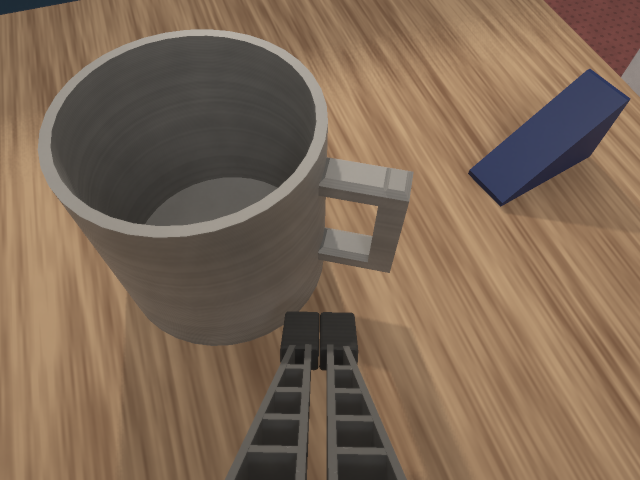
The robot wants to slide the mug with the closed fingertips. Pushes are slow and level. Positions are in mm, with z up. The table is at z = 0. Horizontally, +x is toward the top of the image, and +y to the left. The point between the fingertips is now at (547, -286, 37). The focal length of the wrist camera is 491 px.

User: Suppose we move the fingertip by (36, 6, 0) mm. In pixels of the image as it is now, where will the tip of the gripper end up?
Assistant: (303, 228)

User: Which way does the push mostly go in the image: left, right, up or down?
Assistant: up

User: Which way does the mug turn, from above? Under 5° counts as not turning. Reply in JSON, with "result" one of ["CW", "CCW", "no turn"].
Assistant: {"result": "CCW"}
